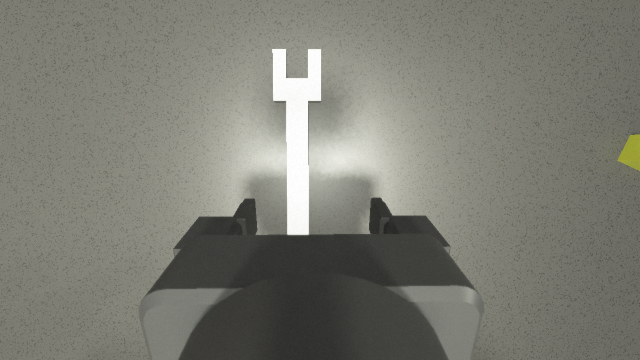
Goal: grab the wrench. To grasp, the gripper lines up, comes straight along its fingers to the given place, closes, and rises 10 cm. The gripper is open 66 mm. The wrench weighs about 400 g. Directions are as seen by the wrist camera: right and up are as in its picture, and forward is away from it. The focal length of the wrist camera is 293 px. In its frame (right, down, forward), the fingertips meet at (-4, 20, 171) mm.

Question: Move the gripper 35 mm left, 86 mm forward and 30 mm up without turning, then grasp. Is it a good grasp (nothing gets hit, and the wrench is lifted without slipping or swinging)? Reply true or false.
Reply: true

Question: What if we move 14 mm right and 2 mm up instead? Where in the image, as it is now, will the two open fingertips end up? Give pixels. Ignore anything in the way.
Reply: (280, 210) and (393, 210)

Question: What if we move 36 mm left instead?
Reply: (194, 214) and (308, 214)

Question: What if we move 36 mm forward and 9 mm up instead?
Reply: (267, 196) and (361, 195)

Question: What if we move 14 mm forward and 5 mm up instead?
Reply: (261, 204) and (365, 204)
